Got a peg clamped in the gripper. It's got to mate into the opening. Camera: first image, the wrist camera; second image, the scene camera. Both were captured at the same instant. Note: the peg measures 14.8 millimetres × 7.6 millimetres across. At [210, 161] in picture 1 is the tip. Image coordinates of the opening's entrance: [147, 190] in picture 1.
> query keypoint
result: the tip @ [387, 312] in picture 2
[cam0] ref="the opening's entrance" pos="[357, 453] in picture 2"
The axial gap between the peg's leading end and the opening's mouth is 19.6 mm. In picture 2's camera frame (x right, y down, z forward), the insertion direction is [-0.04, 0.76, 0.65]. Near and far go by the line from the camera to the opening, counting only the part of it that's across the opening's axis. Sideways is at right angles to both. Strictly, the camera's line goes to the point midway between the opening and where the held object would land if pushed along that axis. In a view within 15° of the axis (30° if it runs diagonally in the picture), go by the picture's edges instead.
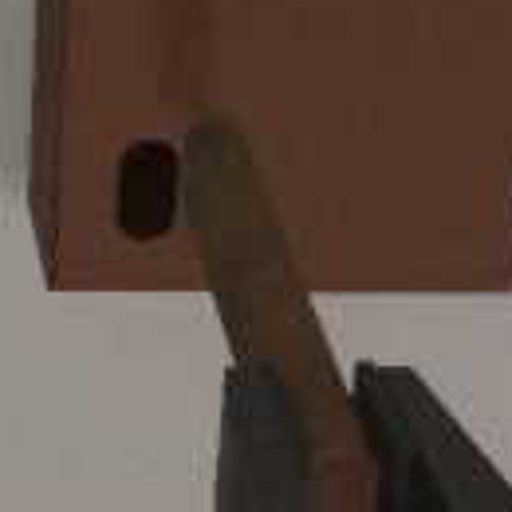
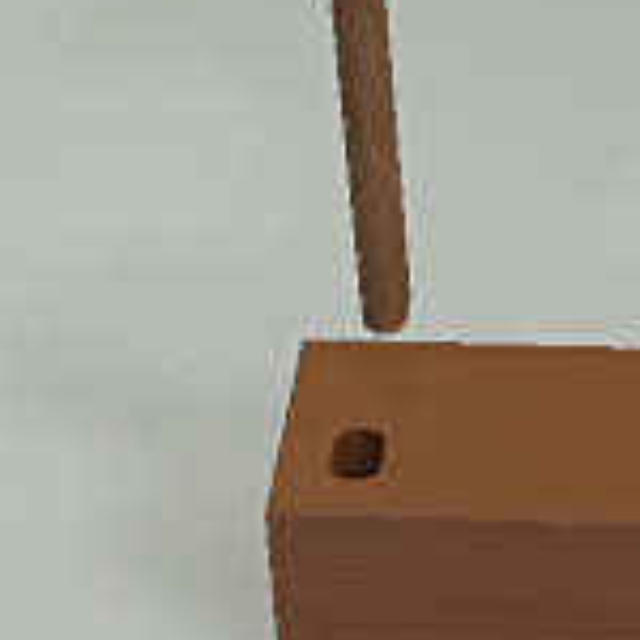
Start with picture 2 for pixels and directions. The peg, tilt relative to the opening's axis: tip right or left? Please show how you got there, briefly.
Tip at [387, 312]
50 mm back along its center line: [361, 35]
If it were straight, that would be at [371, 30]
The difference has a component of 9.9 px left
At about 6.54 px/mm, that's 9.9 / 6.54 = 1.5 mm
Its rear end leans asin(1.5 / 50) = 2° that way, so its tip points right
Answer: Right
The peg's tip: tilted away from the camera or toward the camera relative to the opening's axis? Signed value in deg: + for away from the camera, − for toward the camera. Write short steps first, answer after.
If it were straight, the peg would be seen about 59° from end-on
It's seen about 57° from end-on
Its rear end leans 59 - 57 = 2° toward the camera, so its tip points away from the camera
Answer: +2
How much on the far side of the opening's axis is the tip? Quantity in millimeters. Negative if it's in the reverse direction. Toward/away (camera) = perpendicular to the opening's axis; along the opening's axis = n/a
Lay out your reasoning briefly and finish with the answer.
Picture 2: tip at [387, 312], opening at [357, 453]
Picture 1: tip at [210, 161], opening at [147, 190]
Let g be the gap along the axis, d the offset away from picture 2's camera, and s the offset to the right in picture 2
s ≈ 6.2 mm
In picture 2 it looks 22.9 mm out along the axis: 0.84 g + 0.55 d = 22.9
In picture 1 it looks -0.9 mm out along the axis: 0.42 g - 0.88 d + 0.23 s = -0.9
Solving: g = 19.5 mm, d = 11.9 mm
Answer: +11.9
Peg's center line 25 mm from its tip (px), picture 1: [241, 249]
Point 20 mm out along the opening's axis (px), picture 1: [169, 250]
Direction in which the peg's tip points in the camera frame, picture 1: [0.03, -0.36, 0.93]
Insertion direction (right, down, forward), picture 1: [0.00, -0.33, 0.95]
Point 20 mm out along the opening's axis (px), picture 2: [351, 350]
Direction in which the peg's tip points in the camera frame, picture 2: [-0.02, 0.73, 0.68]
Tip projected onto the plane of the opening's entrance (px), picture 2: [392, 413]
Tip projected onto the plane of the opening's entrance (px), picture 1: [185, 108]
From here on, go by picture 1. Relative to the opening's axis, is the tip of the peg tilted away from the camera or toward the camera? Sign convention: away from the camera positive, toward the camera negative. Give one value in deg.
-1
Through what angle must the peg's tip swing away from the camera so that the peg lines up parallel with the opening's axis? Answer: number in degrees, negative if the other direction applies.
+1
